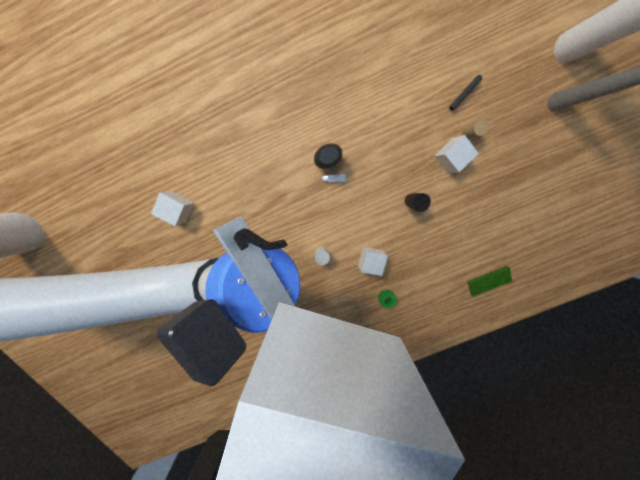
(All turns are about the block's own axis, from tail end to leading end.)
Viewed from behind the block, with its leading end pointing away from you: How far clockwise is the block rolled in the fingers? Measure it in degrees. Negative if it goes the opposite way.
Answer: 18

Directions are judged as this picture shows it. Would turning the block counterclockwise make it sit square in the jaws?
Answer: yes
